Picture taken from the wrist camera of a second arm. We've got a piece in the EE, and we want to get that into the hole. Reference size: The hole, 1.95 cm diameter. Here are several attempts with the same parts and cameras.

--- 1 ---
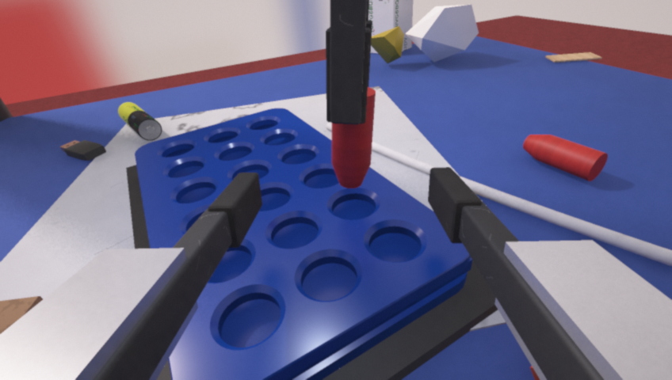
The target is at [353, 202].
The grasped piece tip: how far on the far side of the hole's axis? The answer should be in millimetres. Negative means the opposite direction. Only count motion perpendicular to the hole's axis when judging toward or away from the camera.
2.1
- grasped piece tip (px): [350, 182]
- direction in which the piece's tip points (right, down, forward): [-0.01, 0.85, 0.53]

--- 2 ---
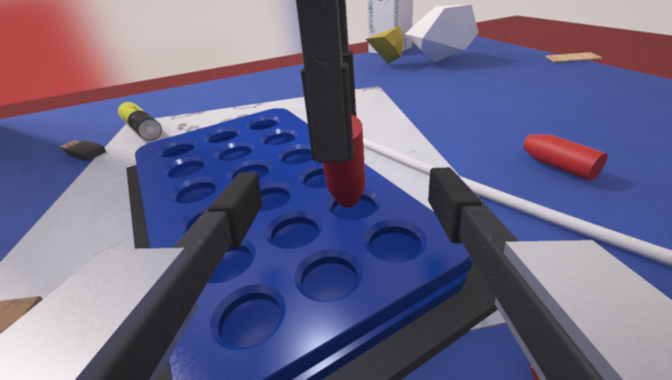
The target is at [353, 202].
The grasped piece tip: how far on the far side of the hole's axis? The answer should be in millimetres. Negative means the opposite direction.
0.0
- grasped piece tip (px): [348, 198]
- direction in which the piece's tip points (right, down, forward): [0.10, 0.65, 0.75]

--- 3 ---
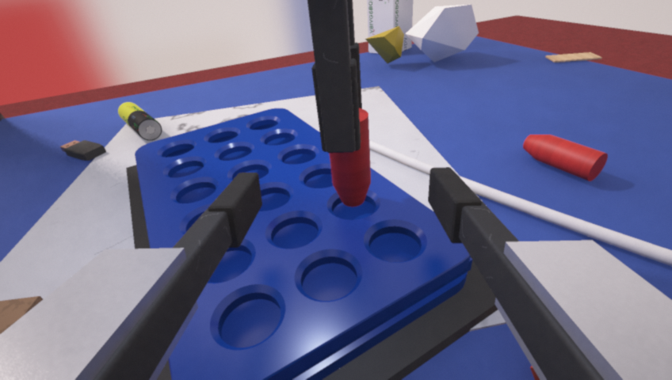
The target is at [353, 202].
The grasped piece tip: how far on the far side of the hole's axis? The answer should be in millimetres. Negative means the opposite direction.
0.0
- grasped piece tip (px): [353, 200]
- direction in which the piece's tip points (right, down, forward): [0.09, 0.82, 0.57]

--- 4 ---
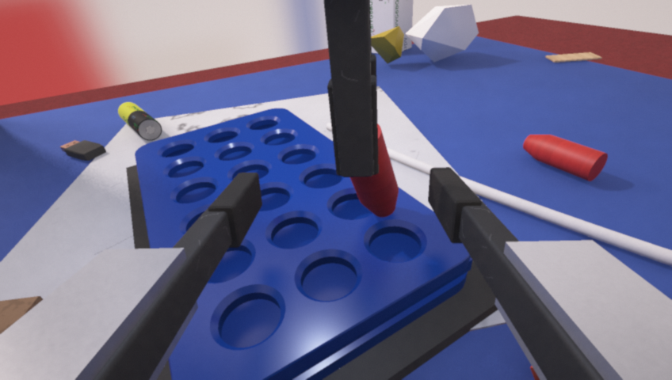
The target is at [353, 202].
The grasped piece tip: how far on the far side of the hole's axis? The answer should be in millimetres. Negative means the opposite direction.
-6.7
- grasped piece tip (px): [384, 208]
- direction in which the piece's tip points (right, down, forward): [0.32, 0.66, 0.67]

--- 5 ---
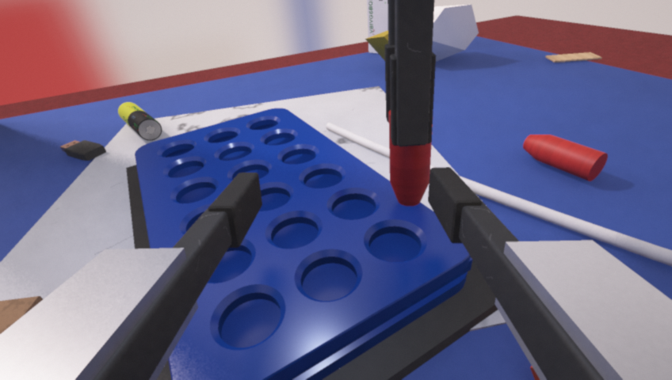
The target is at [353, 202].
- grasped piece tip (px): [409, 200]
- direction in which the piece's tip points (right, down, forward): [0.09, 0.86, 0.51]

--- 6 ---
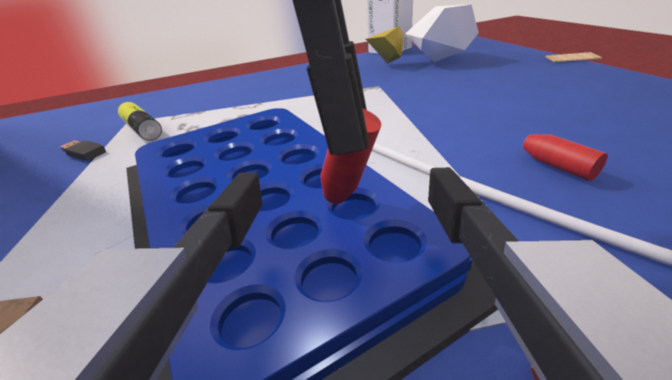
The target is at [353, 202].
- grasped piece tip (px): [334, 195]
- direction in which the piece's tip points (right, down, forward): [-0.24, 0.71, 0.66]

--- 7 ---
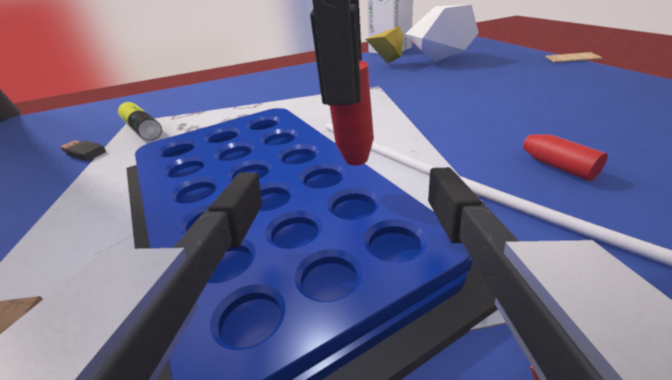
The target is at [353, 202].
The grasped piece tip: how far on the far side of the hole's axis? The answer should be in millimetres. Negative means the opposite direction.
7.5
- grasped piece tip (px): [356, 160]
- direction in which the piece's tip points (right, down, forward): [0.14, 0.82, 0.56]

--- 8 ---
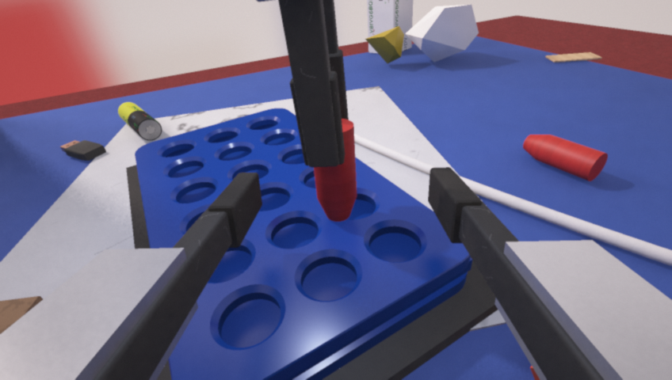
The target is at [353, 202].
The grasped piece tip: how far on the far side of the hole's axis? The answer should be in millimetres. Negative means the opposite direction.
-8.0
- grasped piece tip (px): [338, 214]
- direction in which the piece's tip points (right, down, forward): [0.07, 0.86, 0.51]
